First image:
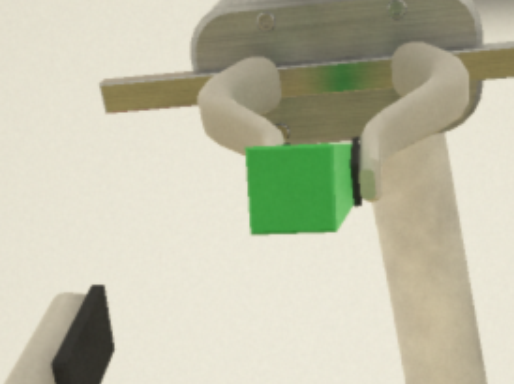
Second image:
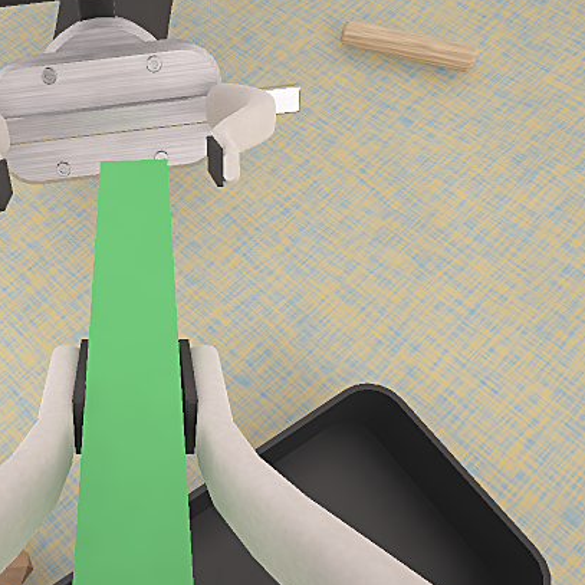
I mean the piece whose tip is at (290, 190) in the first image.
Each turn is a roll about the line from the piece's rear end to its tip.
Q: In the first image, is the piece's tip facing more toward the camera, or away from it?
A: toward
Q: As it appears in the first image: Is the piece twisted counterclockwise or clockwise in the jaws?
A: clockwise
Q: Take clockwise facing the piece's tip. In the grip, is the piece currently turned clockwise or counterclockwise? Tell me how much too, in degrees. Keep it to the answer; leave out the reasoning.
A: clockwise, 2°
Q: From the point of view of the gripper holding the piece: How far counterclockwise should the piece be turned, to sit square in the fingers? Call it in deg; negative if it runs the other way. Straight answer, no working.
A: -2
